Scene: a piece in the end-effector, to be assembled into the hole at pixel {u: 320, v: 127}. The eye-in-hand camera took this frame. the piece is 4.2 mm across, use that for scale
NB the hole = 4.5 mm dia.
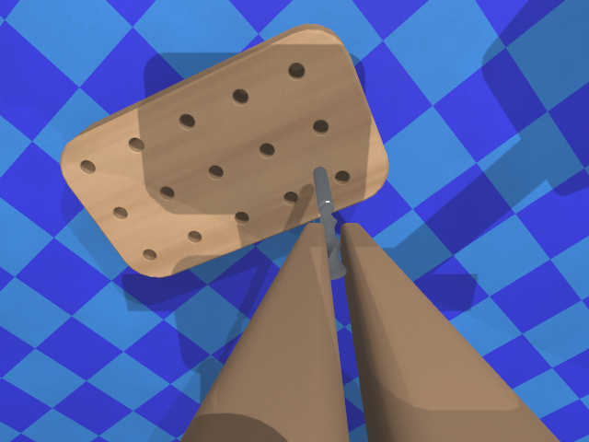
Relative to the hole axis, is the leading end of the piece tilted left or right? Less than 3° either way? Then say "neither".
neither
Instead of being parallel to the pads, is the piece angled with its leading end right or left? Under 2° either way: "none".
none
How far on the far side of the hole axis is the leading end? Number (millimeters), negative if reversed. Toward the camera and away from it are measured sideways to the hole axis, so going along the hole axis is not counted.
12.2
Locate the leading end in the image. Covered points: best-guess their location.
(319, 172)
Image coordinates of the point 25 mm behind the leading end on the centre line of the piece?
(326, 211)
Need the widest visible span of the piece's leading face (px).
11 px
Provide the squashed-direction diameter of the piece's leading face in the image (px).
10 px
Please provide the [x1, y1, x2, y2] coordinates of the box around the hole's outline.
[313, 120, 328, 135]
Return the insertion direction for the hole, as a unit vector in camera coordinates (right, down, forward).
[0.00, -0.48, 0.88]
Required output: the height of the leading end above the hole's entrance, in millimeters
4.7 mm
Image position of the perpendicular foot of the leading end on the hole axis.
(321, 133)
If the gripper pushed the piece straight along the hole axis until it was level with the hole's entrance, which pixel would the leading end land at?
(319, 166)
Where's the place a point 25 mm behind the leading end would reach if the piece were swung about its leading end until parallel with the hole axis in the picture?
(324, 211)
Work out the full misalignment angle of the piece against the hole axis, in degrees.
1°
